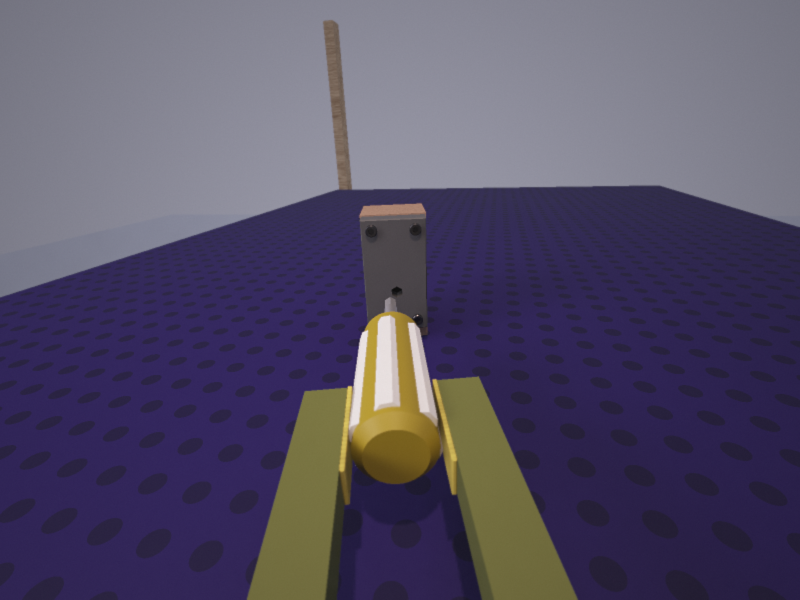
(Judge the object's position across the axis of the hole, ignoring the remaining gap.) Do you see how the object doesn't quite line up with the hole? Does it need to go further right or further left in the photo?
It needs to go further right.
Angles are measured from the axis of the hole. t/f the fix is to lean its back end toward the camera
false
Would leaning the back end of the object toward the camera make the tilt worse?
Yes
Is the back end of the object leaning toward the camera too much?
Yes
